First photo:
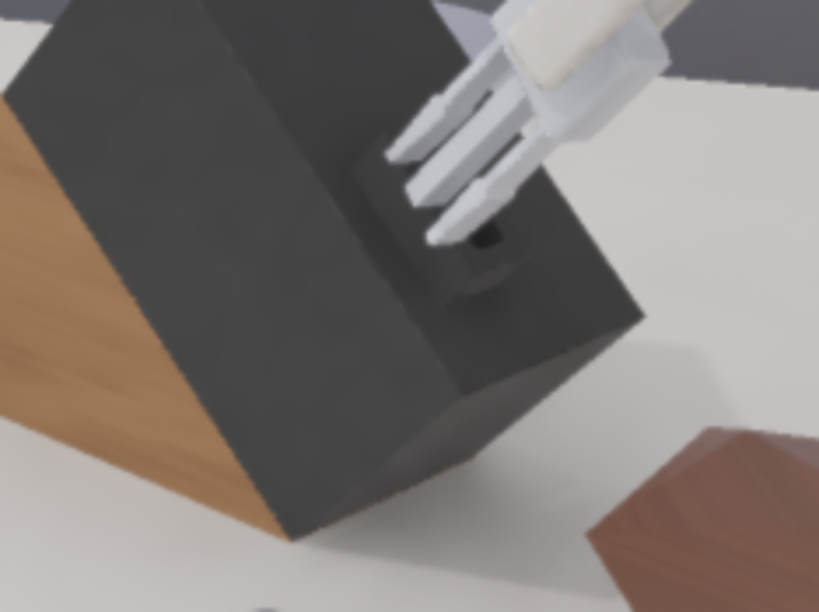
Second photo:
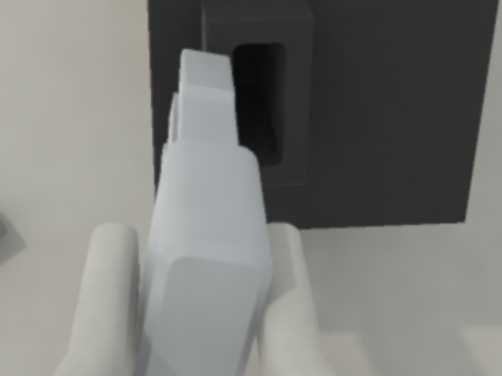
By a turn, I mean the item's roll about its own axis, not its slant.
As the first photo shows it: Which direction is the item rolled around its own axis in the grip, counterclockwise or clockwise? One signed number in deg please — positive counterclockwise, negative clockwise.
-11
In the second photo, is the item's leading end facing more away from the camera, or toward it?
away
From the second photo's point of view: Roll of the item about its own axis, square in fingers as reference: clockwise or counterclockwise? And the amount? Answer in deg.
clockwise, 11°
